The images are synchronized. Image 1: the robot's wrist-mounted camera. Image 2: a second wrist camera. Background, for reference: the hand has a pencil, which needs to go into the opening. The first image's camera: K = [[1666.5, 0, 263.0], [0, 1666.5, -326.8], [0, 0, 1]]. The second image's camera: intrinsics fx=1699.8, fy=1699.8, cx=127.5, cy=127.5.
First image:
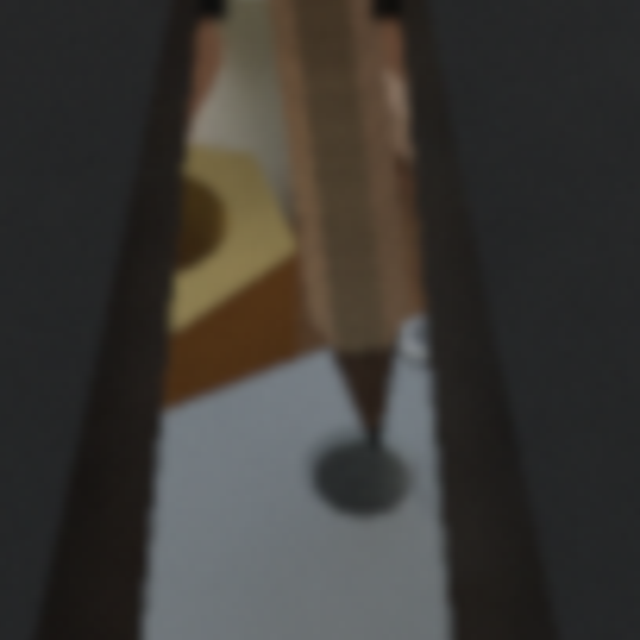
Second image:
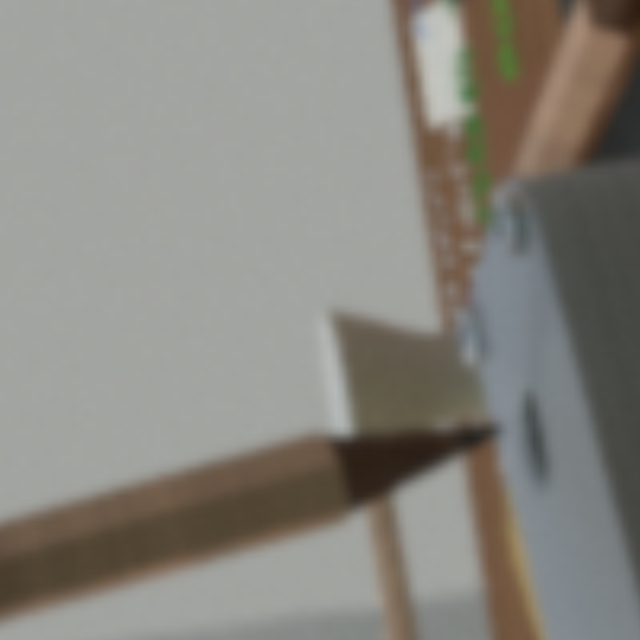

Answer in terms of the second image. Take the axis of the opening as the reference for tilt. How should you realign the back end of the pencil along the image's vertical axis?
Tilt it up

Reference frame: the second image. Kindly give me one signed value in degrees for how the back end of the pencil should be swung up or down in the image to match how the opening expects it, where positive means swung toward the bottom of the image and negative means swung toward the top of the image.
-7°

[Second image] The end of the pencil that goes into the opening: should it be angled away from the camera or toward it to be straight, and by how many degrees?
Toward the camera, 4°

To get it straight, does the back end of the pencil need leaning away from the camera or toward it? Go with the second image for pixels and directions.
Away from the camera

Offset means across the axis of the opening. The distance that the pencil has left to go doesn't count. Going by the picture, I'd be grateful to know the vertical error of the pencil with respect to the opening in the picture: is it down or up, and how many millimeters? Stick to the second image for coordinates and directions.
Up, 1 mm
